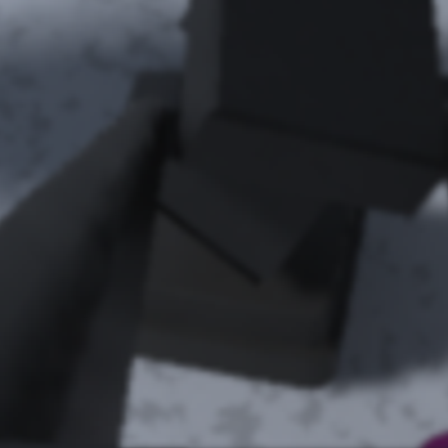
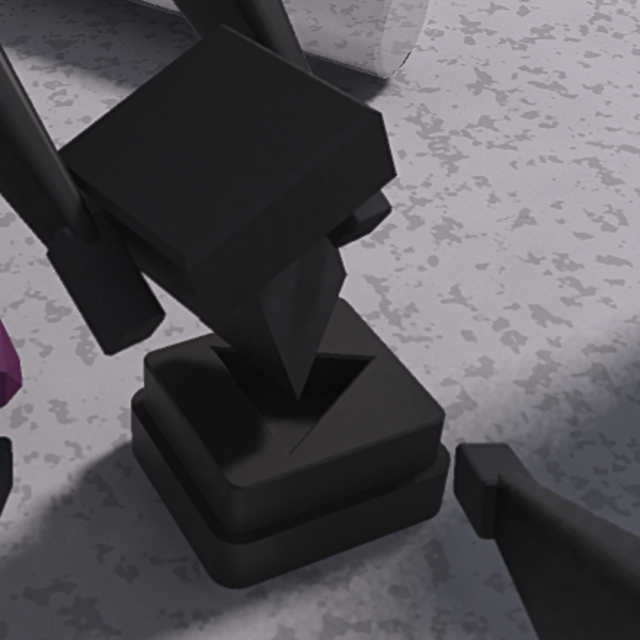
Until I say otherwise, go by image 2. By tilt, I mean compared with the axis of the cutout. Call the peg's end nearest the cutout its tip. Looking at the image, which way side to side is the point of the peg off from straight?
Right

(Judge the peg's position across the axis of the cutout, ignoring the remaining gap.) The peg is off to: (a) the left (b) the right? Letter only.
a

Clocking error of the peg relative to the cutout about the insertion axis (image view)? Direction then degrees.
CCW 11.2 deg

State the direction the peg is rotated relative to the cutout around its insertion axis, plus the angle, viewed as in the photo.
counterclockwise, 11.2°

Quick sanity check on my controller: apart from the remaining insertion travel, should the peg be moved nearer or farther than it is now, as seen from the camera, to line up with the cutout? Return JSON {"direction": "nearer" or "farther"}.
{"direction": "nearer"}

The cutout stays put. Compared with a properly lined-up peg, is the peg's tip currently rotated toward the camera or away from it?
The tip is rotated 11.8° away from the camera.

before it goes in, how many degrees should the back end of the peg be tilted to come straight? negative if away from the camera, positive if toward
-11.8°

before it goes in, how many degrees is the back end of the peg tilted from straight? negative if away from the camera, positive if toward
+11.8°
